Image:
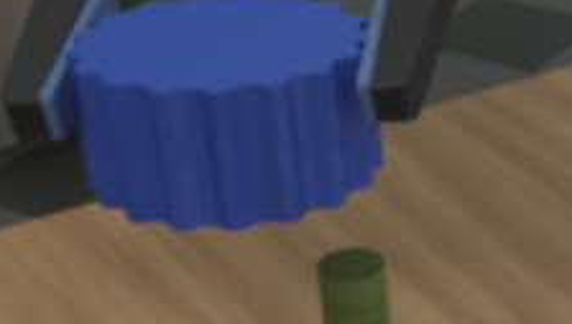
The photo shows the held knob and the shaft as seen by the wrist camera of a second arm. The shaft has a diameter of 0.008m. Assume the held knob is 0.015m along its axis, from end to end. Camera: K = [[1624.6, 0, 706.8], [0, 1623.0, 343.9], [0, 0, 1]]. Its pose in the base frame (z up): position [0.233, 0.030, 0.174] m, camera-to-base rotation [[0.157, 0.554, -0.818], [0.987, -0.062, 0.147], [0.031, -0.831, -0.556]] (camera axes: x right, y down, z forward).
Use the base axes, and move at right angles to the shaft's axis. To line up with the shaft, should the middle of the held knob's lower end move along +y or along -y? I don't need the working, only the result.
+y

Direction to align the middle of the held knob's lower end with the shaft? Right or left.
Right

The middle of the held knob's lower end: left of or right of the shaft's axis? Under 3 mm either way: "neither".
Left

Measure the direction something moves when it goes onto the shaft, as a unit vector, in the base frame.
[0.00, 0.00, -1.00]

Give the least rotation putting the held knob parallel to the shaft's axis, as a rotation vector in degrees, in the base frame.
[0, 4, 0]

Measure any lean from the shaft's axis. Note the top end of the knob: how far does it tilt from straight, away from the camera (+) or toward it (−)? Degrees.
4°

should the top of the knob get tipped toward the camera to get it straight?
yes

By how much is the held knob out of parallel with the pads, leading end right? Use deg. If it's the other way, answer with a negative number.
-3

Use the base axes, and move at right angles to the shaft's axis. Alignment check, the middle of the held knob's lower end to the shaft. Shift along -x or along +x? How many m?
+x, 0.0006 m

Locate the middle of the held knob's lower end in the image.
(239, 169)

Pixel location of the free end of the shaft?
(350, 264)

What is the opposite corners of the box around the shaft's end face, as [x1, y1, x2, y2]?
[316, 247, 384, 282]

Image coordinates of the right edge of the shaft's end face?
(384, 261)

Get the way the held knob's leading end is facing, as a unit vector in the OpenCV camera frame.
[-0.02, 0.86, 0.50]

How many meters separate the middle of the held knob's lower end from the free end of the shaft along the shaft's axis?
0.0129 m

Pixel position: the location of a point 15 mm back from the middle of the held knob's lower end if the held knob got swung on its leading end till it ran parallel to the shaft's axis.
(221, 46)

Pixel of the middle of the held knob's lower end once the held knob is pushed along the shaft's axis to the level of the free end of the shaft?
(254, 267)
